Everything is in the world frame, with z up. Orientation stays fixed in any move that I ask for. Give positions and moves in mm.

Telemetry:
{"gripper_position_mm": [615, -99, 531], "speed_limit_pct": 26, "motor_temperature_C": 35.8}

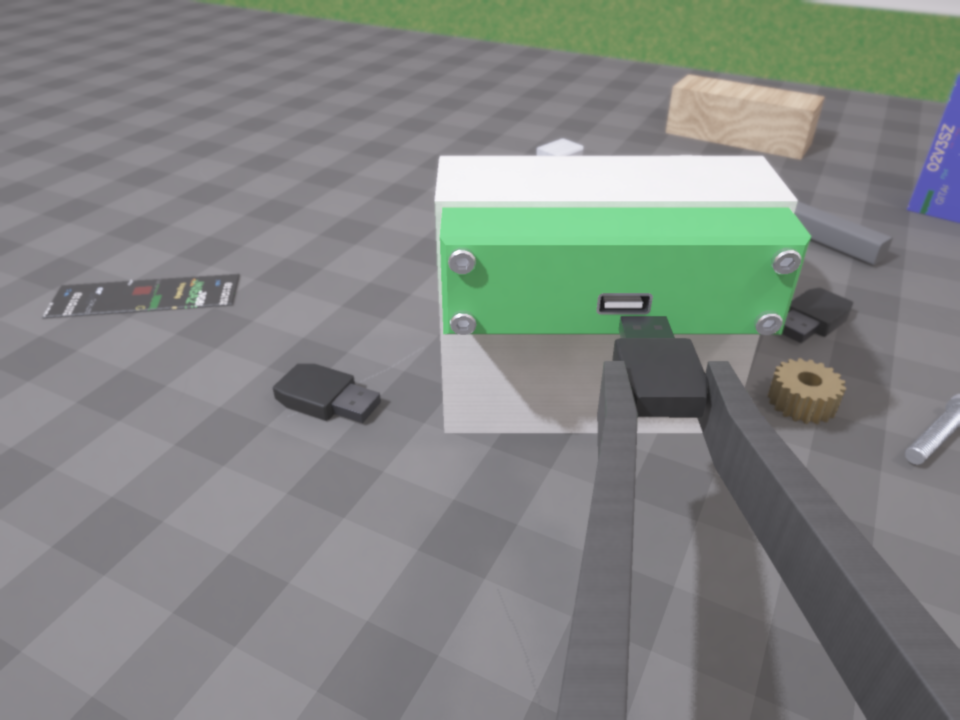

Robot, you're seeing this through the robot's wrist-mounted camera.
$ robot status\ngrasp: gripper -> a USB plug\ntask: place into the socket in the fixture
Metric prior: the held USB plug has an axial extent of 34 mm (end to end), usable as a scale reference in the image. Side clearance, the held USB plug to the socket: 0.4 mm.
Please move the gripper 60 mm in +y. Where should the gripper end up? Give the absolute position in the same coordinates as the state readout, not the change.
[615, -39, 531]
